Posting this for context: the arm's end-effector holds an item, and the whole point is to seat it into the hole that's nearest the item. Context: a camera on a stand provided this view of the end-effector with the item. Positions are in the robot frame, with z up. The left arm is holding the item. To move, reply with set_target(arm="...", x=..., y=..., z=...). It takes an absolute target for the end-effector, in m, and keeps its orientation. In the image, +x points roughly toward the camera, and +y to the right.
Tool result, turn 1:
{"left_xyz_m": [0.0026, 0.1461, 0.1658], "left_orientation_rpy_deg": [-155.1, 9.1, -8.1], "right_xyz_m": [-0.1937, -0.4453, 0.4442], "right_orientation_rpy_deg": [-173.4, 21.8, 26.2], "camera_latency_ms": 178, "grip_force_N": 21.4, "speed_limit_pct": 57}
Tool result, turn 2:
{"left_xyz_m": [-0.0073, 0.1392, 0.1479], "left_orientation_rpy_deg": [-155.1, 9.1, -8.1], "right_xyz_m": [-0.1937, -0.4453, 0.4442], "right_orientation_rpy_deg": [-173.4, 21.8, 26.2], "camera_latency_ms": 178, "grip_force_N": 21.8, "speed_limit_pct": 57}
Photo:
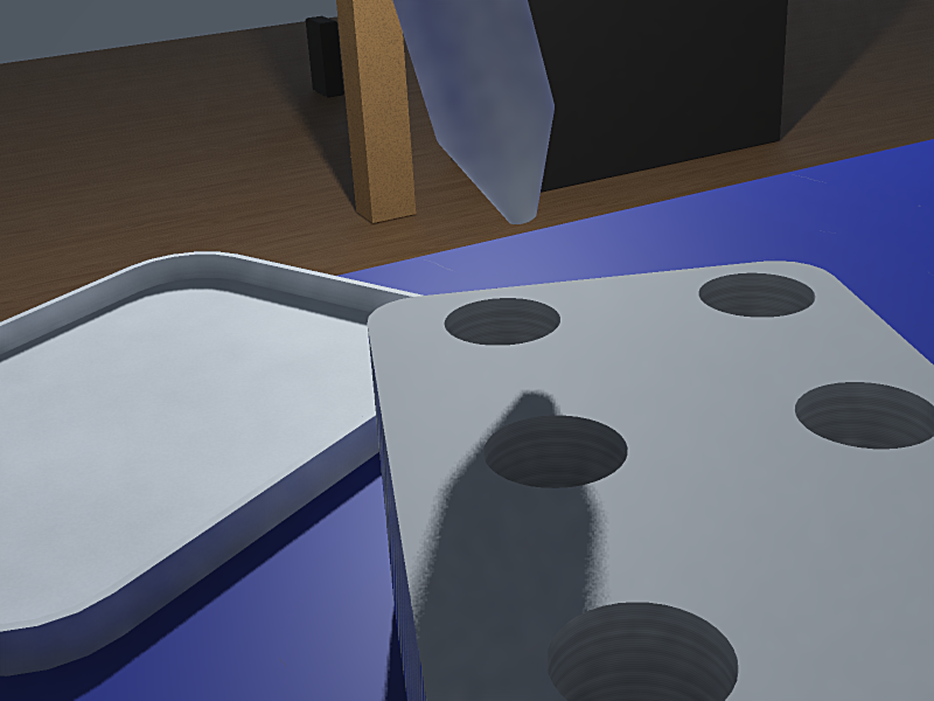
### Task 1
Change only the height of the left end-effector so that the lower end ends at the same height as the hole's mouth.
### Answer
set_target(arm="left", x=-0.0073, y=0.1392, z=0.1273)
